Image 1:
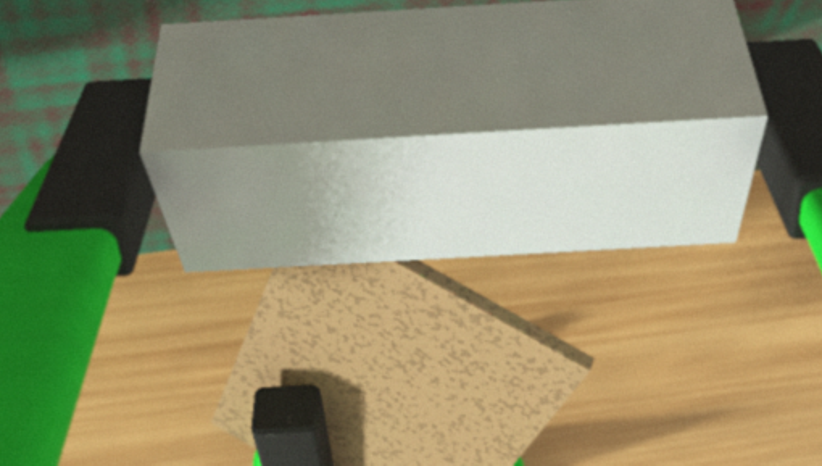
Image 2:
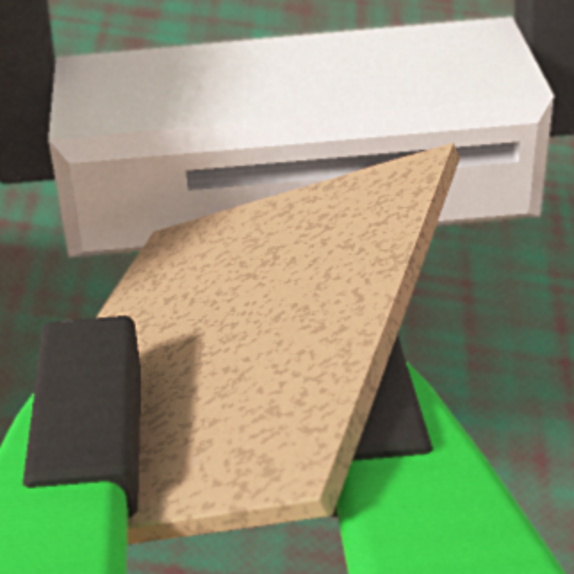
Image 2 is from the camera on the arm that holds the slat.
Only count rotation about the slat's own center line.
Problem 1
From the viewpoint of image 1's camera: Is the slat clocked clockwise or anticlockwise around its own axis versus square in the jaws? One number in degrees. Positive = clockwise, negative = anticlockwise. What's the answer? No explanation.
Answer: 24
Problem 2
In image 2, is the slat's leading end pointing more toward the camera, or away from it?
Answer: away
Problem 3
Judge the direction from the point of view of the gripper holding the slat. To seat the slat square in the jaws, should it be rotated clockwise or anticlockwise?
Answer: clockwise
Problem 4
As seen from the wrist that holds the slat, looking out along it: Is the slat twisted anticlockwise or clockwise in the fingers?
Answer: anticlockwise
